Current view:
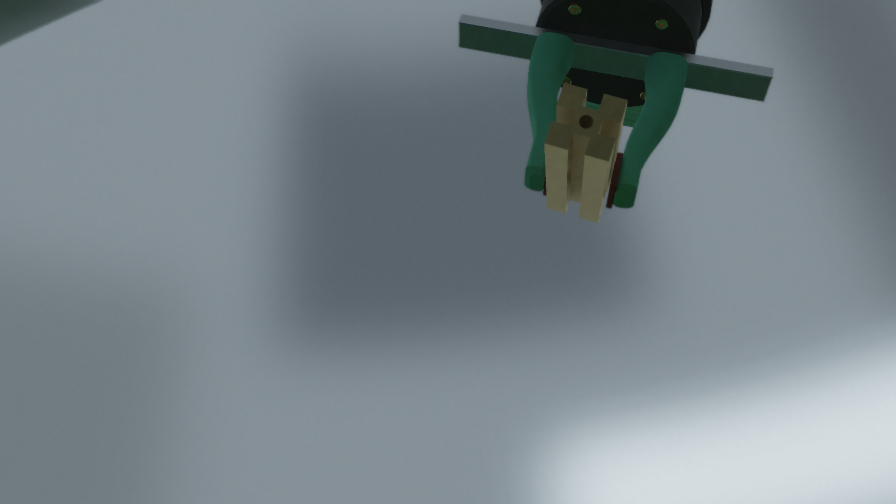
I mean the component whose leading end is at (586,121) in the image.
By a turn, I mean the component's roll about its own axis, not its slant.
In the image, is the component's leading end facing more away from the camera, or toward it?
Toward

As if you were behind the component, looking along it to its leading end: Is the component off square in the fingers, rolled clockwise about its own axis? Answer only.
No

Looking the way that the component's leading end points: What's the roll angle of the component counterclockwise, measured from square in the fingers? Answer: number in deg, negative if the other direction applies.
5

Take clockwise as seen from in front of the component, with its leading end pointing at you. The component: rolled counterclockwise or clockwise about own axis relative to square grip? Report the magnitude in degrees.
Clockwise, 5 deg

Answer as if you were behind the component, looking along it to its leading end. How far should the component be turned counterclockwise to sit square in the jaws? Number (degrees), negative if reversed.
-5
